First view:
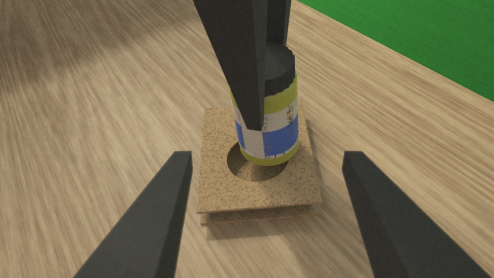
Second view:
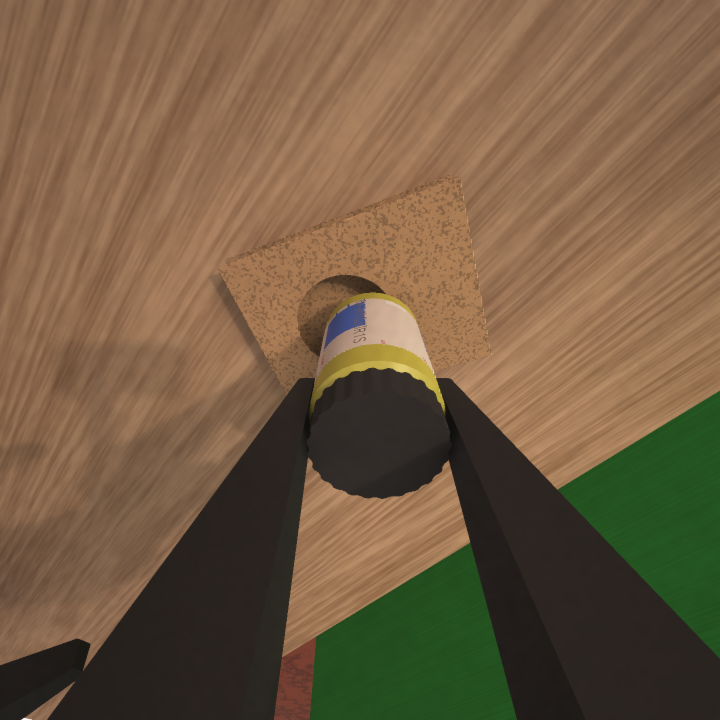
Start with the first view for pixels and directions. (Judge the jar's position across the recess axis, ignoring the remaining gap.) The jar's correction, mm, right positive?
-9.6 mm

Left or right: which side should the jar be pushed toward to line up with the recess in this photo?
left

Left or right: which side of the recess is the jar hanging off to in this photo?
right

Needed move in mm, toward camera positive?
9.3 mm
